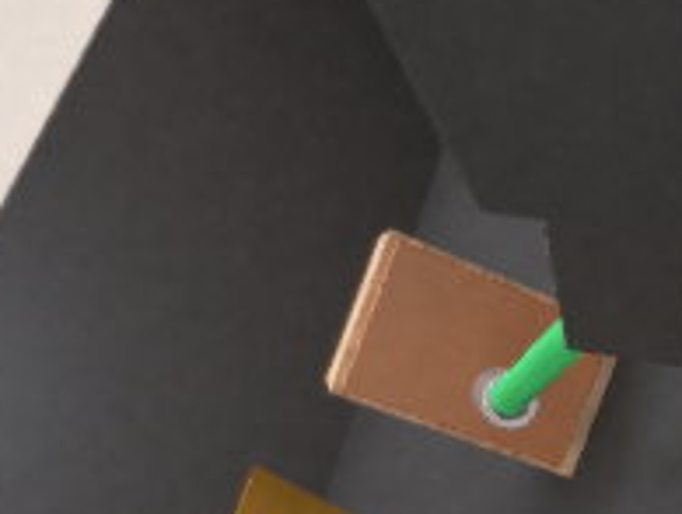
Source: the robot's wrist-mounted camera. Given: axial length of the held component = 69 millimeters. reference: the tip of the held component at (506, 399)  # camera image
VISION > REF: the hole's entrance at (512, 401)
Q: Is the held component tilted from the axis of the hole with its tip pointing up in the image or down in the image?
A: Down
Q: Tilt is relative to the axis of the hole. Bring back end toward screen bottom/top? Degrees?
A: Toward screen bottom, 26°
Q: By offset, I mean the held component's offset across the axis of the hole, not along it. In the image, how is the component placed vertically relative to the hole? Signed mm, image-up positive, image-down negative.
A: +1.9 mm
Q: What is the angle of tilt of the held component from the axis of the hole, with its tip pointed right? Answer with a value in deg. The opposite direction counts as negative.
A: -12
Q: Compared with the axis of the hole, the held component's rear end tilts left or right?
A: Right
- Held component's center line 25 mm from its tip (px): (558, 349)
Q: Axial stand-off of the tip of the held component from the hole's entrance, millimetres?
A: Hard to tell when looking along the axis: roughly 9 to 31 mm. A side view would help.
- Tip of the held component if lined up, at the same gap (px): (525, 408)
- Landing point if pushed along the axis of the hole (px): (494, 392)
